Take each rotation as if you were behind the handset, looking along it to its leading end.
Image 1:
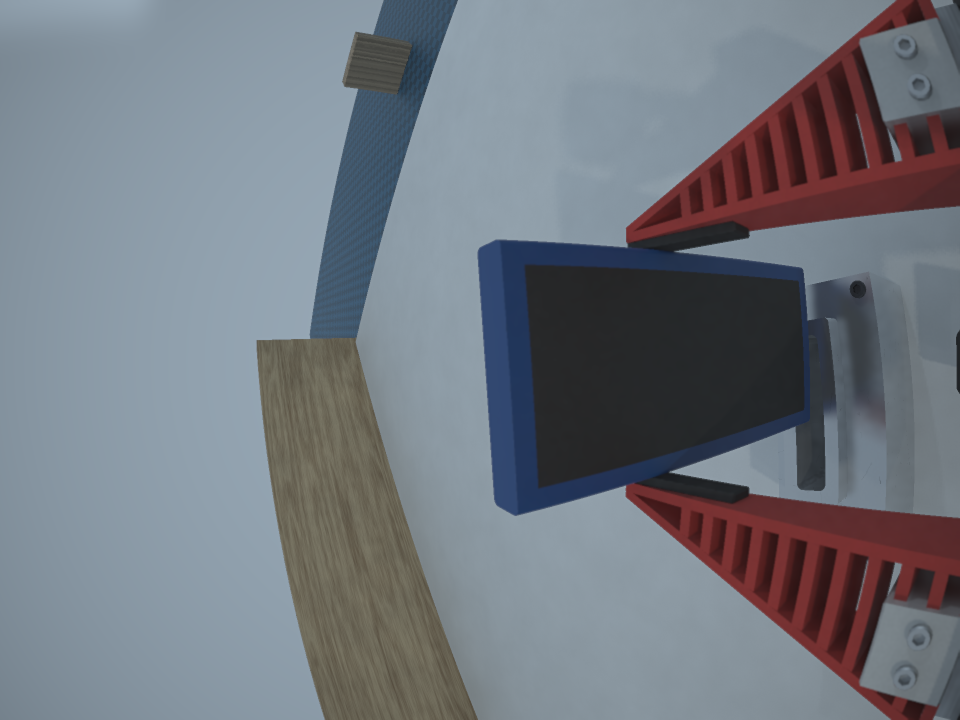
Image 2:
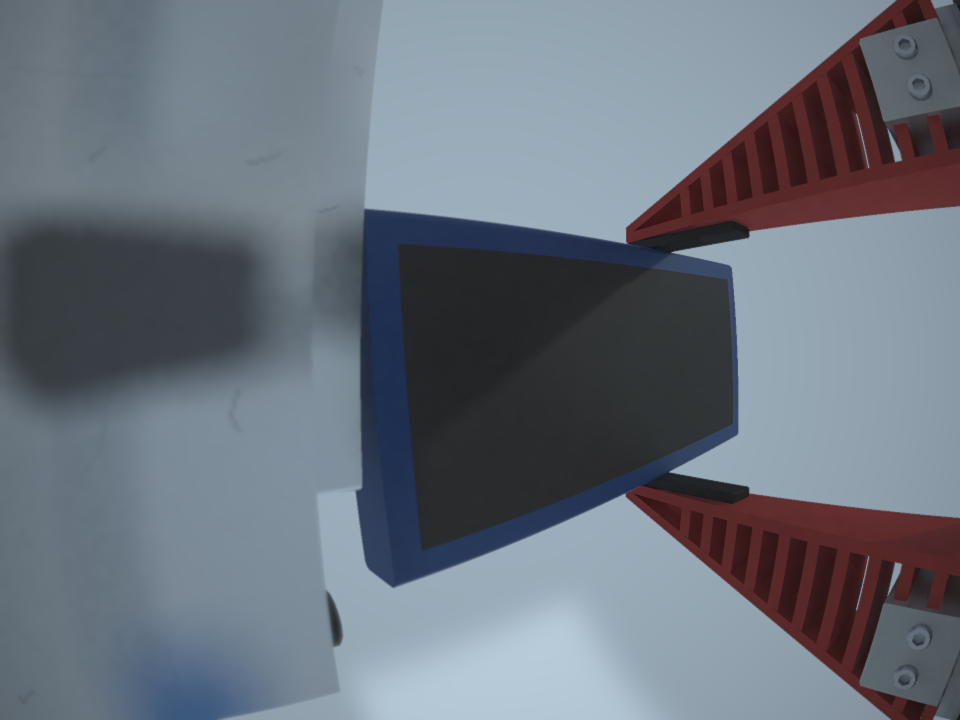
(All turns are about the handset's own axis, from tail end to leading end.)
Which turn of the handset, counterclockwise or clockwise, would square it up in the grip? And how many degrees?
0°
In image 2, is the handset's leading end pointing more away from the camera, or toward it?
toward
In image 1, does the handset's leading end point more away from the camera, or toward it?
away
